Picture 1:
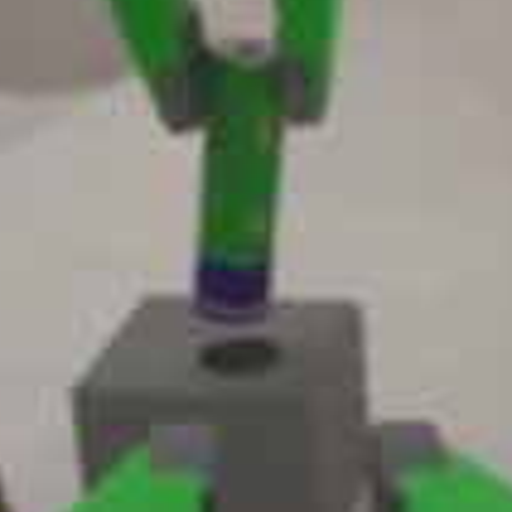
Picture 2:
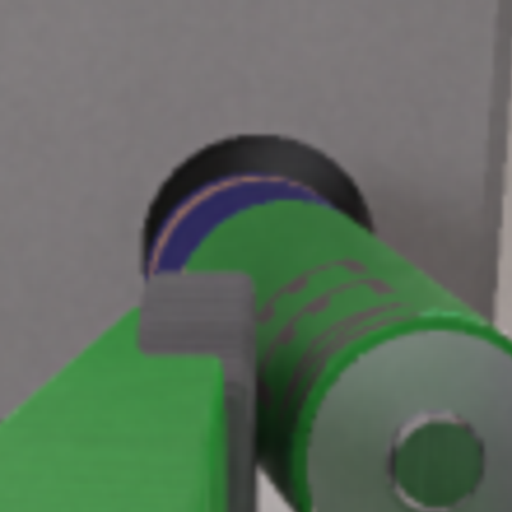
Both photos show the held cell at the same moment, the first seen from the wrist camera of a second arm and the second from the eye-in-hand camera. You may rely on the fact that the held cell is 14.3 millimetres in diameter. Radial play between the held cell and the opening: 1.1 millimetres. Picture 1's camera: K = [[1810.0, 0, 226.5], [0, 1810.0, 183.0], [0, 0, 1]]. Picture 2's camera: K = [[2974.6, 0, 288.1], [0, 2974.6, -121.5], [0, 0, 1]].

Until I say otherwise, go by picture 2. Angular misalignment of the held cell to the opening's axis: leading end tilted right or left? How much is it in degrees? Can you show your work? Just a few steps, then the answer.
Leading end at [250, 278]
50 mm back along its center line: [432, 458]
If it were straight, that would be at [276, 445]
The difference has a component of 157.2 px right
At about 19.99 px/mm, that's 157.2 / 19.99 = 7.9 mm
Its back end leans asin(7.9 / 50) = 9° that way, so its leading end points left
Final answer: 9° left

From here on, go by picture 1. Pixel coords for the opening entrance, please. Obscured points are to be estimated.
[239, 355]

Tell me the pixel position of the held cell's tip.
[230, 308]

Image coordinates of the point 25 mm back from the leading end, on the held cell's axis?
[240, 182]

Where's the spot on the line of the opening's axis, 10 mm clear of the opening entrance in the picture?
[235, 306]

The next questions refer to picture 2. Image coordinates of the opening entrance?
[258, 251]

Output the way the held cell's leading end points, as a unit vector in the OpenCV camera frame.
[-0.19, -0.05, 0.98]

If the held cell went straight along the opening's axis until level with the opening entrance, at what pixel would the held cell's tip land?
[247, 255]

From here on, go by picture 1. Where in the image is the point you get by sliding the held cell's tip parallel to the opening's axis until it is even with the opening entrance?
[235, 356]

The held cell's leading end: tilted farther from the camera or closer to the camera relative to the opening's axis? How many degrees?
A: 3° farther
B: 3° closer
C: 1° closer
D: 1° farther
A

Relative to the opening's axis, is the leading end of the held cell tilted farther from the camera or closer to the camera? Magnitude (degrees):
3° farther
